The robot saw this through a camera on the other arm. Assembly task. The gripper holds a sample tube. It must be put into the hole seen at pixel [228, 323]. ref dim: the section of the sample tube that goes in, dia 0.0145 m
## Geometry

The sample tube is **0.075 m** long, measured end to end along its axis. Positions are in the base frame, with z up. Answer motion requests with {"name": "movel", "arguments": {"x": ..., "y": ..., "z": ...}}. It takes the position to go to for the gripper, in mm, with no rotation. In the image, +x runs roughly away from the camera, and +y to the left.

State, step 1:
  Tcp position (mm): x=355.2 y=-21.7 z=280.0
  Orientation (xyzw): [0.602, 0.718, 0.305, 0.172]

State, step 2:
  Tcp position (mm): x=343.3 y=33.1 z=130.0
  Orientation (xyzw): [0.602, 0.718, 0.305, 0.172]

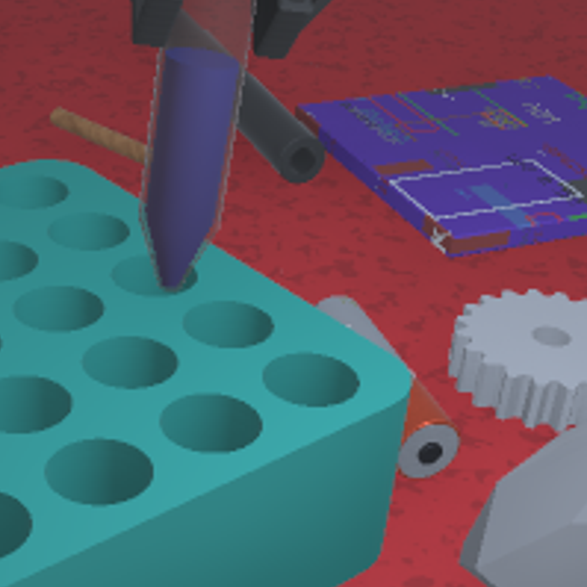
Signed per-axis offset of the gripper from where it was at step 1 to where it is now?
x=-11.9 y=54.8 z=-150.0

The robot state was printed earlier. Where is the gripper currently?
x=343.3 y=33.1 z=130.0

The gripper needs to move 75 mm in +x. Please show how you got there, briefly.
Now at x=343.3 y=33.1 z=130.0
Move by x=75.0 y=0.0 z=0.0
x: 343.3 + 75.0 = 418.3
y: 33.1 + 0.0 = 33.1
z: 130.0 + 0.0 = 130.0
So: {"name": "movel", "arguments": {"x": 418.3, "y": 33.1, "z": 130.0}}

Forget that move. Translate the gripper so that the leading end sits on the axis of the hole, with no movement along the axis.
{"name": "movel", "arguments": {"x": 335.1, "y": 22.0, "z": 130.0}}
